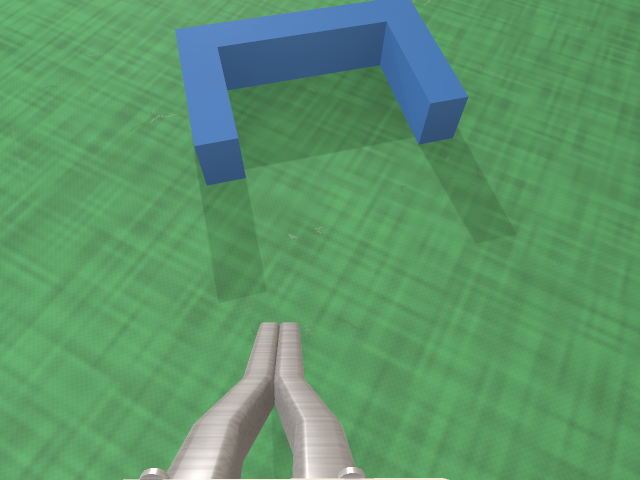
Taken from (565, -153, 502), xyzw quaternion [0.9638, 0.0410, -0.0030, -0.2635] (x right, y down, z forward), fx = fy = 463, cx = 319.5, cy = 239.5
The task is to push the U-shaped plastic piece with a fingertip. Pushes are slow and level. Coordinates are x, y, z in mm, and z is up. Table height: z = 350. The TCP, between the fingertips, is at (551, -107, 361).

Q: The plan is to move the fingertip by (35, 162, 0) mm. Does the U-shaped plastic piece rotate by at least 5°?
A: Yes.
